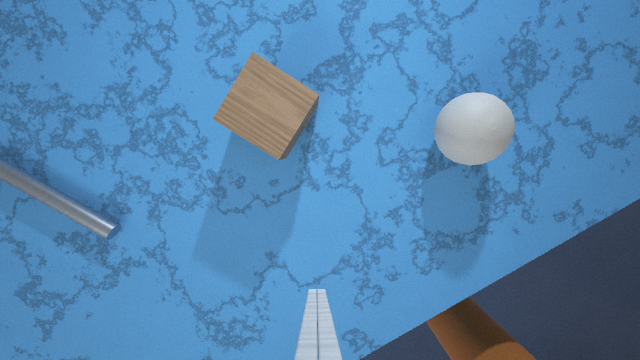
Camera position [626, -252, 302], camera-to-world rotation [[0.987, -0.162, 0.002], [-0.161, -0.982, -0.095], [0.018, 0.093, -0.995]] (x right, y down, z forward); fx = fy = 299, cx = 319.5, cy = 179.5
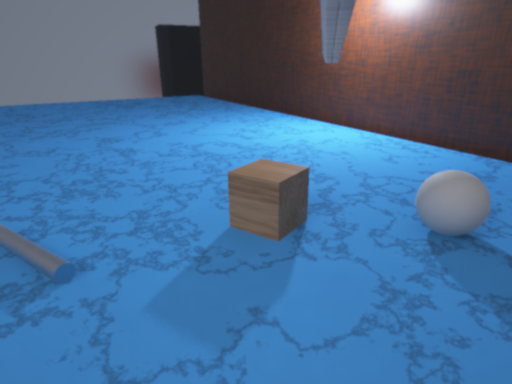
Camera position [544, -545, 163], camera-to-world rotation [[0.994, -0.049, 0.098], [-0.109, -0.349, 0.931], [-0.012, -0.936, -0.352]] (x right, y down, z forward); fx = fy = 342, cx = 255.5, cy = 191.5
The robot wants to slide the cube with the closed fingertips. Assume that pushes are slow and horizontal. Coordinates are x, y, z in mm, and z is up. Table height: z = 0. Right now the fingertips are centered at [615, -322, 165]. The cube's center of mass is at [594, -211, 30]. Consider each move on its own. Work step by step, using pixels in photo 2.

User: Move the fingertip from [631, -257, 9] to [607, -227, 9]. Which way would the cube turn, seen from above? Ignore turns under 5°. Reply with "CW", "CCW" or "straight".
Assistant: Center of mass: [269, 196]
Path: [314, 232] to [284, 221]
The line of the push goes through the center of mass.
That leaves almost no lever to turn it.
Answer: straight

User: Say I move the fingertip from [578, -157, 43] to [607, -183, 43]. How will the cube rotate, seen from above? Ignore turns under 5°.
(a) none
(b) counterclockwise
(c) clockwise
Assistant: Center of mass: [269, 196]
Path: [249, 171] to [277, 176]
Looking along the push, its line passes 30 mm left of the center of mass.
Pushing on the left turns it clockwise.
Answer: c

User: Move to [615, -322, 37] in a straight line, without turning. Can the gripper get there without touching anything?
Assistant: Path of the gripper's tip: [330, 59] to [319, 240]
Height above the table: 165 mm to 37 mm
Nothing is in the way.
Answer: Yes

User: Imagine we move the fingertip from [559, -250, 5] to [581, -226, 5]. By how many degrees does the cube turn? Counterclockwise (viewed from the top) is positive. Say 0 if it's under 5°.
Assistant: Center of mass: [269, 196]
Path: [240, 237] to [259, 225]
The line of the push goes through the center of mass.
That leaves almost no lever to turn it.
Answer: 0

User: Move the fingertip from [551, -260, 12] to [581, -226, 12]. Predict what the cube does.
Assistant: Center of mass: [269, 196]
Path: [231, 237] to [259, 219]
The line of the push goes through the center of mass.
That leaves almost no lever to turn it.
Answer: It slides along with almost no turn.

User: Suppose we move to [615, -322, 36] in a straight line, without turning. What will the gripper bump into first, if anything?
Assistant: Path of the gripper's tip: [330, 59] to [319, 241]
Height above the table: 165 mm to 36 mm
Nothing is in the way.
Answer: Nothing
